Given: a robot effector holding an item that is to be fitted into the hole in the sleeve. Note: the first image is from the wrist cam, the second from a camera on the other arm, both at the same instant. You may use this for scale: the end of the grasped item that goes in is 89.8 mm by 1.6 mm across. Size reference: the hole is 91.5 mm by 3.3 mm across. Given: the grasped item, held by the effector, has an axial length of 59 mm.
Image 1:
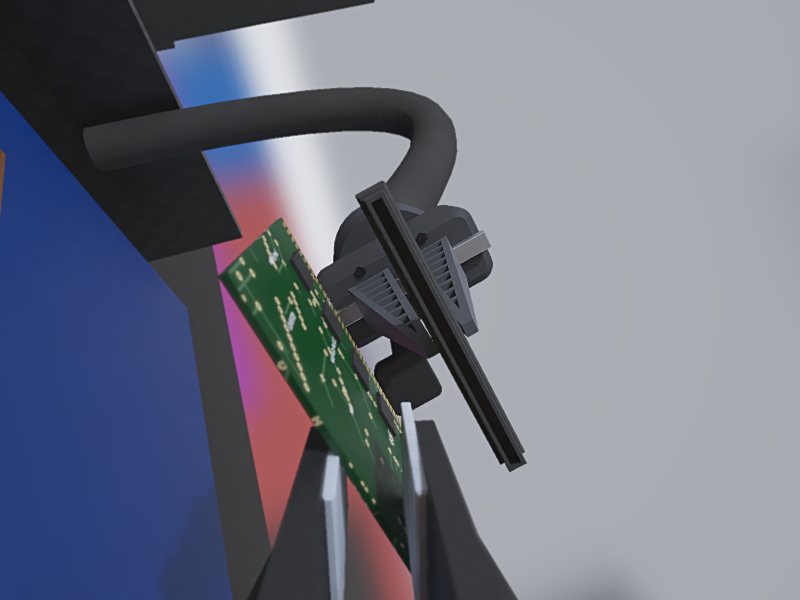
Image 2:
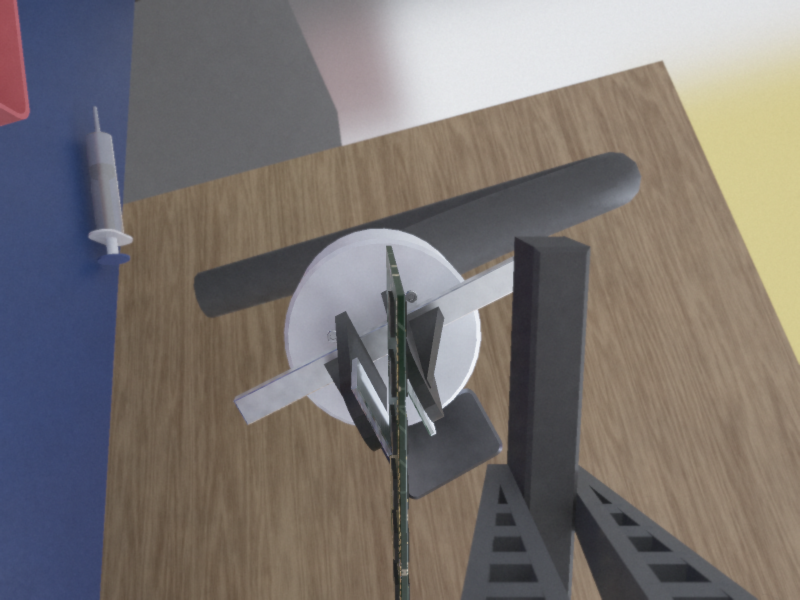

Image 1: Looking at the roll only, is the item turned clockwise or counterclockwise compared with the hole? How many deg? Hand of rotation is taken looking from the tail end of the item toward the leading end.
1° clockwise
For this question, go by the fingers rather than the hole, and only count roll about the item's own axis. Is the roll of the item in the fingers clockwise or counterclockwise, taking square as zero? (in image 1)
counterclockwise
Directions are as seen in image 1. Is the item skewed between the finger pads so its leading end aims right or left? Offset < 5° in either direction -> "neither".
neither
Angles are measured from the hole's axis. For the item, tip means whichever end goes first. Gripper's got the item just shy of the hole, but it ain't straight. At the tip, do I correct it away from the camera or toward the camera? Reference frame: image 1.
Away
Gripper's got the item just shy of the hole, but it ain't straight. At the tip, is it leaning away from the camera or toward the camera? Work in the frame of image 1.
Toward
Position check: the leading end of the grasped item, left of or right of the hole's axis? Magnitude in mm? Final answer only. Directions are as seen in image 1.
25.6 mm left
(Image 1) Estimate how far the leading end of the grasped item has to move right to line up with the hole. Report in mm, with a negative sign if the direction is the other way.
25.6
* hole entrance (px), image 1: (452, 343)
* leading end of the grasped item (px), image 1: (363, 363)
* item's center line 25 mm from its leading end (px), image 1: (366, 407)
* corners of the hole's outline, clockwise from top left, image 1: (371, 205), (382, 199), (520, 460), (511, 465)
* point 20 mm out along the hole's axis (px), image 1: (467, 369)
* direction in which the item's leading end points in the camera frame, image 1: [-0.10, -0.28, 0.95]
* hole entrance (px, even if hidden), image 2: (521, 465)
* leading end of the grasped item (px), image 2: (403, 497)
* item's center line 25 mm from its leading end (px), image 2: (397, 445)
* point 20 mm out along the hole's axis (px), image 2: (503, 428)
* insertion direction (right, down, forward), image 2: [0.04, 0.20, -0.98]
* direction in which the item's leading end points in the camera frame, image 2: [0.06, 0.24, -0.97]
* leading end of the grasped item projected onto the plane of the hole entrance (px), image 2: (404, 505)
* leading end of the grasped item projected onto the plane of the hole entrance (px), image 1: (362, 358)
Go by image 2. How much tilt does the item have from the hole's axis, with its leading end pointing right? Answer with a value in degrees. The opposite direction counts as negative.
0
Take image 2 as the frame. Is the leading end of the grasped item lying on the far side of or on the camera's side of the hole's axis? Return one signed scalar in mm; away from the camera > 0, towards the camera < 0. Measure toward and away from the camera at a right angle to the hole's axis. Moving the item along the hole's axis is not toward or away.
1.9
